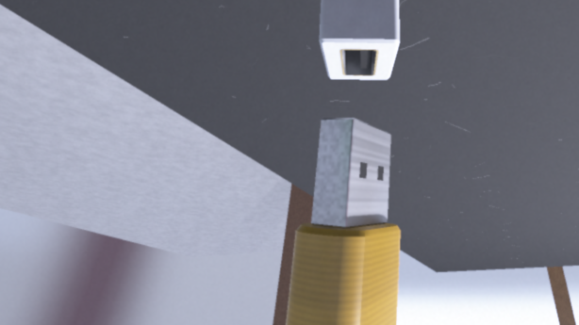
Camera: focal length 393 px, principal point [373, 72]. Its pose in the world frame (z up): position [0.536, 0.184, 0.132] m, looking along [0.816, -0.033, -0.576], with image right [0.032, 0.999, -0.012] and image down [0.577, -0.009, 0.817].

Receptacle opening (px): [359, 63]
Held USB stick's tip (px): [359, 126]
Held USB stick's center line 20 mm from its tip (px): [347, 298]
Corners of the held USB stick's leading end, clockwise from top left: [320, 117], [354, 117], [391, 133], [362, 133]
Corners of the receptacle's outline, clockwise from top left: [341, 49], [376, 49], [373, 75], [344, 75]
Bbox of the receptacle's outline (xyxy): [341, 49, 376, 75]
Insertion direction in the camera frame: [0.00, -0.96, 0.29]
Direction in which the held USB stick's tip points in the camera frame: [0.06, -0.96, 0.29]
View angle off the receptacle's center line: 72°
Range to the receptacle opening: 5.9 cm
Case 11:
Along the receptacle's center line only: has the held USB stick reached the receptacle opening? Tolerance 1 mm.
No
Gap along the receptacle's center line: 10 mm
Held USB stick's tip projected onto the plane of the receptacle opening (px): [359, 52]
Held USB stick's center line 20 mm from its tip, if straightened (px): [357, 298]
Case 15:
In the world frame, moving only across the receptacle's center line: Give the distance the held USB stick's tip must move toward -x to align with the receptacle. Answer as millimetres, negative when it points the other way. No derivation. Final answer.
-5
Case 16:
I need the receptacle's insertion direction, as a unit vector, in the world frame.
[-0.31, 0.00, -0.95]
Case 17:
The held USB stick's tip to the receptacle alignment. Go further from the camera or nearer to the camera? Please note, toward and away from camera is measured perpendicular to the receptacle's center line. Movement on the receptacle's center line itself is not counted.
Further
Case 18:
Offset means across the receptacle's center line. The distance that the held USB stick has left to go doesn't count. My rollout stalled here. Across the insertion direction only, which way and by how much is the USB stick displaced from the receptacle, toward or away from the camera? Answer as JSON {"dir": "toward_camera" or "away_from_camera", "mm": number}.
{"dir": "toward_camera", "mm": 5}
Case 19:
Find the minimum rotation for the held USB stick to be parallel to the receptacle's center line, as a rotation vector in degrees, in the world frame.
[-3, 0, 1]
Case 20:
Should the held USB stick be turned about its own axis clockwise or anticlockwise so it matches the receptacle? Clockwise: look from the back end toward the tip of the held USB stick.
Clockwise
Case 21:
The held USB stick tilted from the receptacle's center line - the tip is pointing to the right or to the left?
Right
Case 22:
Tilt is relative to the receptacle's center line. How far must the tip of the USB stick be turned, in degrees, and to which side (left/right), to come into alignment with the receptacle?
3 degrees, left
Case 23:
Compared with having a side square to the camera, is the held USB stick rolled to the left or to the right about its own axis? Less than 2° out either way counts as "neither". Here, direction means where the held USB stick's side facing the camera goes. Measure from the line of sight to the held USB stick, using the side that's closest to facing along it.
Left
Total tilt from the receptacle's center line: 3°
